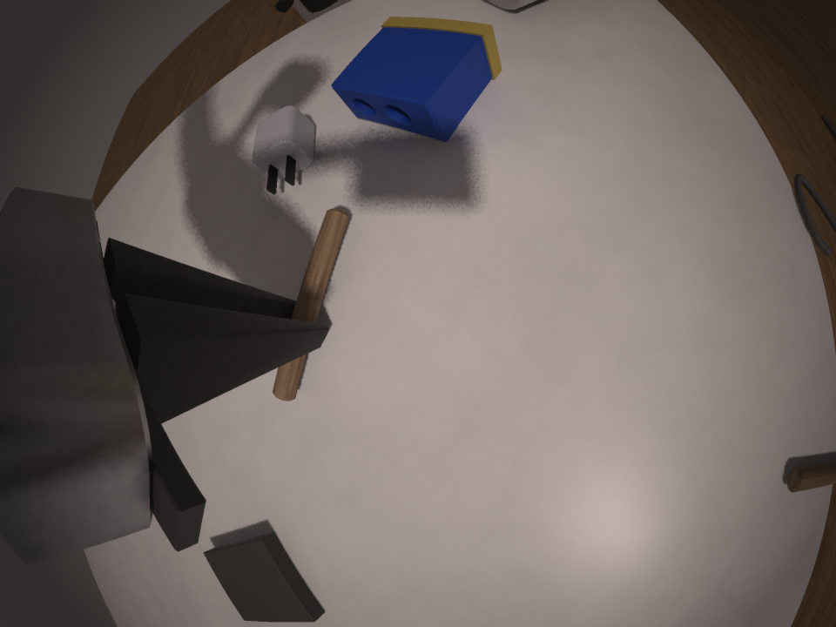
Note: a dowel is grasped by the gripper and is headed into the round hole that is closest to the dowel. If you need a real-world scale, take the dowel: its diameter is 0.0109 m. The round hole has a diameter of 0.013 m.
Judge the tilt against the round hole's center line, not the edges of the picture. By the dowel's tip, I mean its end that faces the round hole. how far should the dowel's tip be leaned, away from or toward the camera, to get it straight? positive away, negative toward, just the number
-11°
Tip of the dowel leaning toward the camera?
No
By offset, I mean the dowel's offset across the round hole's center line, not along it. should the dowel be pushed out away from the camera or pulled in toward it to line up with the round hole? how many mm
pulled in toward the camera, 5.2 mm
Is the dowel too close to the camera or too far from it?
Too far
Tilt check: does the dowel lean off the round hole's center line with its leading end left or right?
Left
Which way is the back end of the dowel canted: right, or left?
It's canted right.
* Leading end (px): [339, 212]
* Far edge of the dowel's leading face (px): [338, 214]
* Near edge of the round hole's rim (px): [400, 110]
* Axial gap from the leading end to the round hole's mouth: 51.9 mm
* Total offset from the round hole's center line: 6.0 mm
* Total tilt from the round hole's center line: 16°
